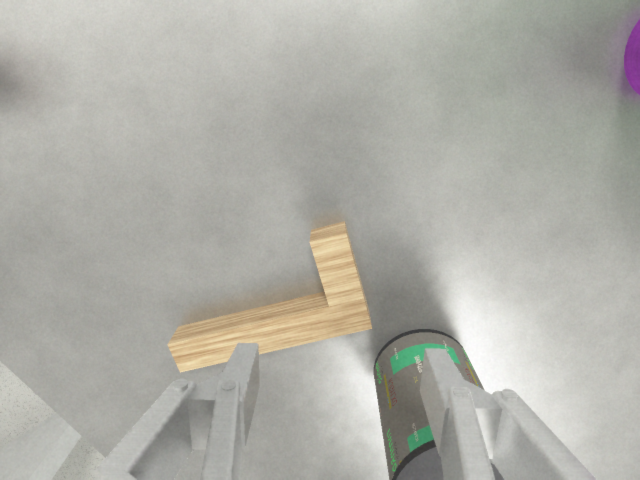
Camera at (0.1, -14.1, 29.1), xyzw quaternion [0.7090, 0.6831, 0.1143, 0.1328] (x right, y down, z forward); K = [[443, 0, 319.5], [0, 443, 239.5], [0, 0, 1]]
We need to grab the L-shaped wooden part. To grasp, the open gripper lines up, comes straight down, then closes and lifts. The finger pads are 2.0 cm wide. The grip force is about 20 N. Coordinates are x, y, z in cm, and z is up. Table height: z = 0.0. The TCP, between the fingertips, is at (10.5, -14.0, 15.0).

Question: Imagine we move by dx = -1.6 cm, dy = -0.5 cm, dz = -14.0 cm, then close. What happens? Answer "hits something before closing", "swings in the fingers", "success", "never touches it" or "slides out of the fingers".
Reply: slides out of the fingers

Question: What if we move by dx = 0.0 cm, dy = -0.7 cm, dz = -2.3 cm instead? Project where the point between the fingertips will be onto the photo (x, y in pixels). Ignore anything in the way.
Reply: (322, 335)

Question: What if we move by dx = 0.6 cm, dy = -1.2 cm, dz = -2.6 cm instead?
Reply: (311, 342)
